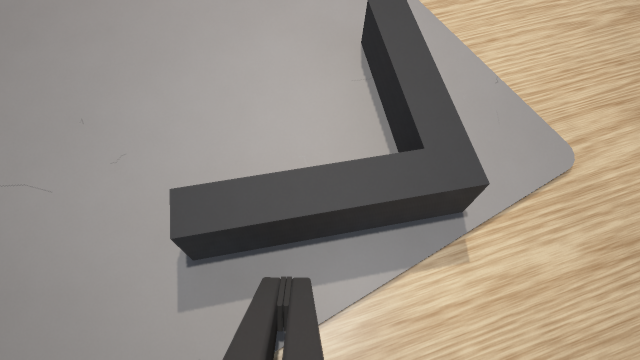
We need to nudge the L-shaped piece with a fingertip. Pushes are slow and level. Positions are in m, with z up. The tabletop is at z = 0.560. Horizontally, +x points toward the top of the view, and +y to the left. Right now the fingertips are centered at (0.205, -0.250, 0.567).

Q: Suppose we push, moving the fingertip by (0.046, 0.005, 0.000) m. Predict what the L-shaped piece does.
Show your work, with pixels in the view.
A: The push goes from (286, 288) to (281, 186).
In the view, it goes mostly up.
The center of mass is at (366, 145). Projected to the push's height, it's at (364, 153).
The push's line passes left of the center of mass.
Pushing up, left of the center of mass, turns it clockwise.
Answer: It slides, and turns clockwise by about 20° (seen from above).

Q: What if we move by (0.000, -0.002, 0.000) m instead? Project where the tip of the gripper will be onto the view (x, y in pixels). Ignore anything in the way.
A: (291, 288)

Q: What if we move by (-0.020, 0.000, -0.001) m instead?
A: (284, 341)

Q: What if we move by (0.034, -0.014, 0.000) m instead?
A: (321, 211)

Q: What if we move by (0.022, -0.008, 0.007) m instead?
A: (308, 231)
